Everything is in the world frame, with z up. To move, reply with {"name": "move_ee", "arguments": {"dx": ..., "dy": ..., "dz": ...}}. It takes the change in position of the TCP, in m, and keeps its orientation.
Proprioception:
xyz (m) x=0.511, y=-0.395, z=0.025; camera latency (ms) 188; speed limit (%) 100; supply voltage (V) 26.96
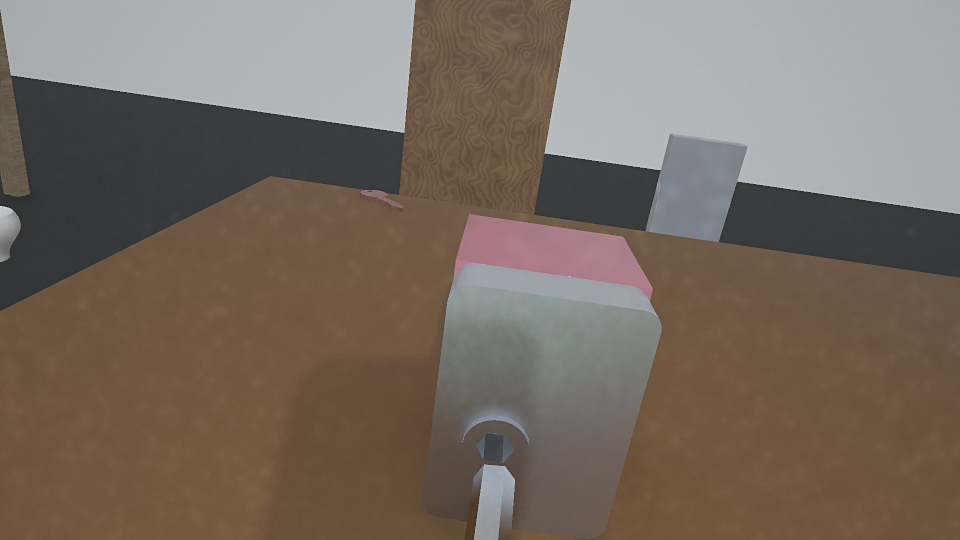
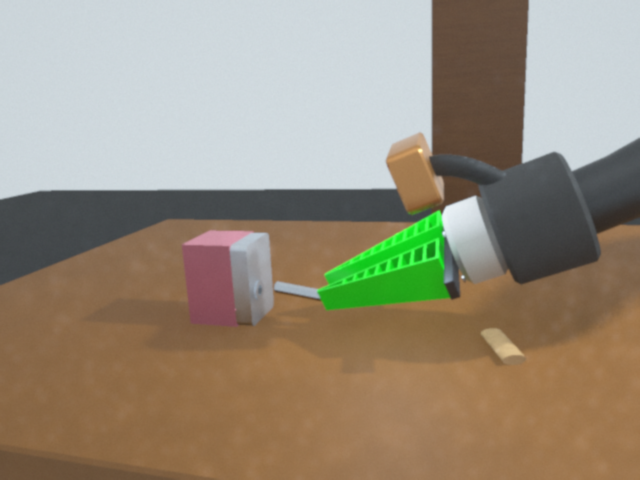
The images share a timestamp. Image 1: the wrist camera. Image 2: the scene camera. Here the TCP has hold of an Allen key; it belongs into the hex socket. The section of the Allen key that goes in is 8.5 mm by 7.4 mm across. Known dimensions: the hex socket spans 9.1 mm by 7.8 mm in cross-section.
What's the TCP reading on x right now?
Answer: 0.511 m

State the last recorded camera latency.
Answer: 188 ms
